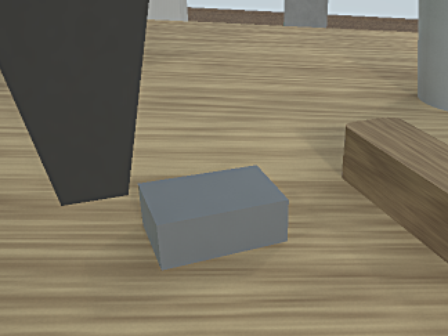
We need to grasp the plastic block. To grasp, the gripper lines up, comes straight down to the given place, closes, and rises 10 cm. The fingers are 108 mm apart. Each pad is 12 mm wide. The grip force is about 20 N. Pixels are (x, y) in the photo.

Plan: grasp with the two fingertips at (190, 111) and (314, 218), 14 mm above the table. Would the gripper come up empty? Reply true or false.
true
